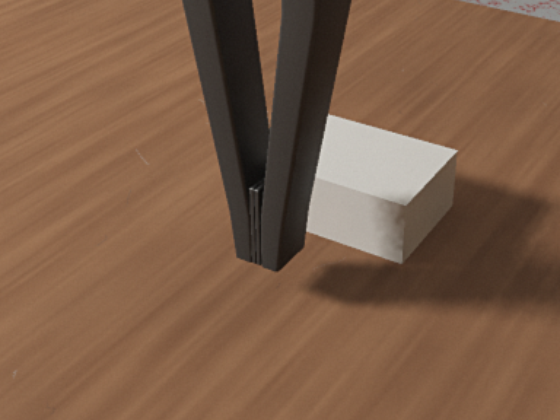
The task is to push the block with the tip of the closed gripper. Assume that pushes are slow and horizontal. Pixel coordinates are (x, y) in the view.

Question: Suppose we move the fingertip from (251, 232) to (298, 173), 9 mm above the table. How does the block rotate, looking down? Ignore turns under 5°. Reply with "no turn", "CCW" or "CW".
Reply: CW

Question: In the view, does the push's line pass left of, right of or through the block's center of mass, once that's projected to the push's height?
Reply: Left of it

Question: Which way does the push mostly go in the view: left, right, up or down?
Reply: up
